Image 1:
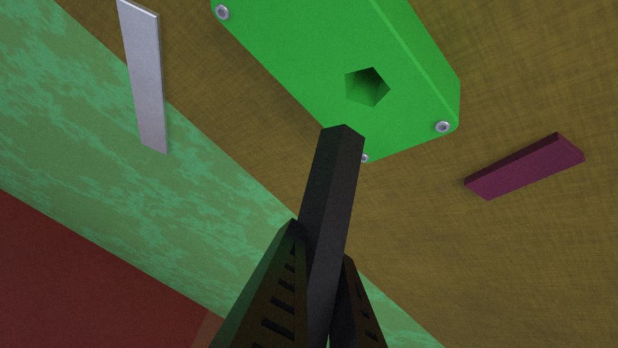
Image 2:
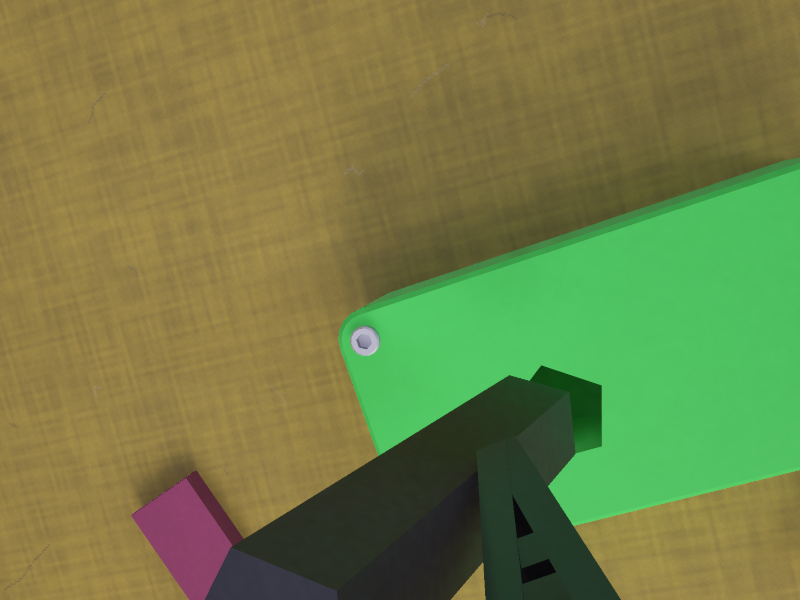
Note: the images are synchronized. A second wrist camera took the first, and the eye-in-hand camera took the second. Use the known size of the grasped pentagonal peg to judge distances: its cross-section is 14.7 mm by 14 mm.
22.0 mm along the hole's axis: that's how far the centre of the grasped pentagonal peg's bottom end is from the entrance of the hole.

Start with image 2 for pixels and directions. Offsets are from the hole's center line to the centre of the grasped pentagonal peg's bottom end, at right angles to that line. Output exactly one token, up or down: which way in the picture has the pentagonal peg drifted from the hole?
up
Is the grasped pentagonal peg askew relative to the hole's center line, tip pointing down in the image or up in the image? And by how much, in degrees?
1° down
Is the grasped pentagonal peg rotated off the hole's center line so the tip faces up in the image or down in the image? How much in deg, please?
1° down
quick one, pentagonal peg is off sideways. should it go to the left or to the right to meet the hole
to the right
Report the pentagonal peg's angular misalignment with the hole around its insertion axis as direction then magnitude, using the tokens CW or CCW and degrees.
CCW 6
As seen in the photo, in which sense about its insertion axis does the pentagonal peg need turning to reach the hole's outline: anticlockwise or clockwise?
clockwise
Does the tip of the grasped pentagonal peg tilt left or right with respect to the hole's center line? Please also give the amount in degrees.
12° right
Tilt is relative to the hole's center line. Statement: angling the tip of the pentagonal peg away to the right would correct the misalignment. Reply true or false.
false
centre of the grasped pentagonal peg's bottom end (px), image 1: (342, 137)
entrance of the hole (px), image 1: (365, 87)
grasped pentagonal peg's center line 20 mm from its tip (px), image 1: (330, 190)
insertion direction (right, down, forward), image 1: [0.30, -0.75, 0.59]
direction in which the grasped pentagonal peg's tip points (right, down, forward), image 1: [0.23, -0.87, 0.44]
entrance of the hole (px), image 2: (558, 414)
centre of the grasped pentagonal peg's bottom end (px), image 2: (530, 423)
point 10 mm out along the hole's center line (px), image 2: (555, 431)
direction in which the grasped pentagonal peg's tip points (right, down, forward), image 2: [0.41, -0.11, 0.91]
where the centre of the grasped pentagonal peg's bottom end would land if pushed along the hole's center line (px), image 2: (539, 388)
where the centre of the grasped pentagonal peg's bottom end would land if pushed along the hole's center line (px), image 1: (356, 97)
